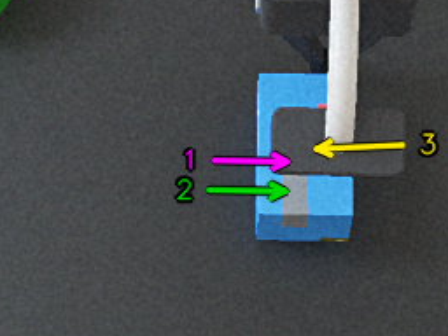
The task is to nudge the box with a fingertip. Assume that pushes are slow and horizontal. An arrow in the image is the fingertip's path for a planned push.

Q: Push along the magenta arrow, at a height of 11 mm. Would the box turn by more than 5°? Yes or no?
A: No
